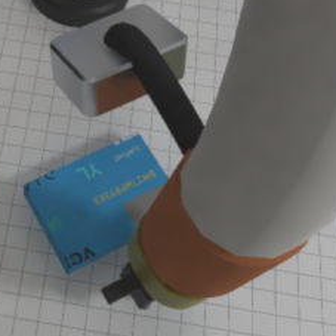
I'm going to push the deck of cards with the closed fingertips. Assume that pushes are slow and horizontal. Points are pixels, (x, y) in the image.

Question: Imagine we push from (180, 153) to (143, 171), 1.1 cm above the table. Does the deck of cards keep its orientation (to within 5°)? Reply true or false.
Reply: true
